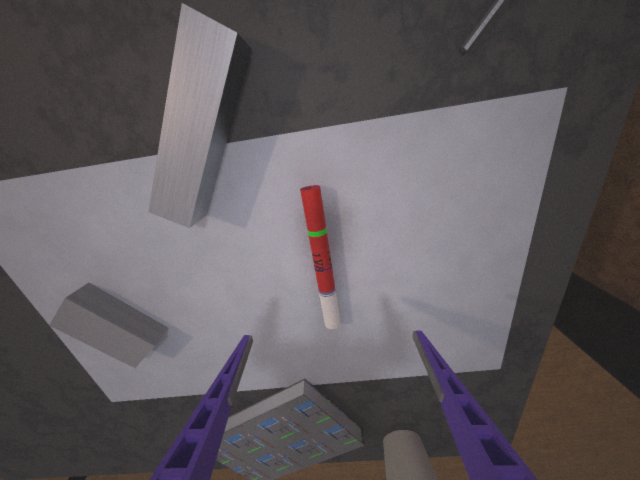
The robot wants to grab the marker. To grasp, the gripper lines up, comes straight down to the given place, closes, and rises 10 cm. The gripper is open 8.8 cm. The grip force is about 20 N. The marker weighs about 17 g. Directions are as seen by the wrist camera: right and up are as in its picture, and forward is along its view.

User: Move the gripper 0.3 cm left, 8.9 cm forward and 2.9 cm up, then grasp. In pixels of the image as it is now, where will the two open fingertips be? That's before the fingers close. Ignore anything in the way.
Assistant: [276, 268] and [372, 264]

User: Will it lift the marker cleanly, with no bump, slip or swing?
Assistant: Yes.

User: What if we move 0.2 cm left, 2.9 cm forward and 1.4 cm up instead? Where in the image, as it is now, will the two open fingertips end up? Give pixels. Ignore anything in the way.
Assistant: [261, 300] and [392, 296]

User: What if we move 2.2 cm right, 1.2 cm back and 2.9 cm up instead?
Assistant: [289, 290] and [466, 284]

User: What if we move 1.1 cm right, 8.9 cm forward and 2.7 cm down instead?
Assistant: [290, 327] and [386, 325]

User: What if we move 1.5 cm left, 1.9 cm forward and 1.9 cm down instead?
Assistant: [237, 355] and [376, 352]
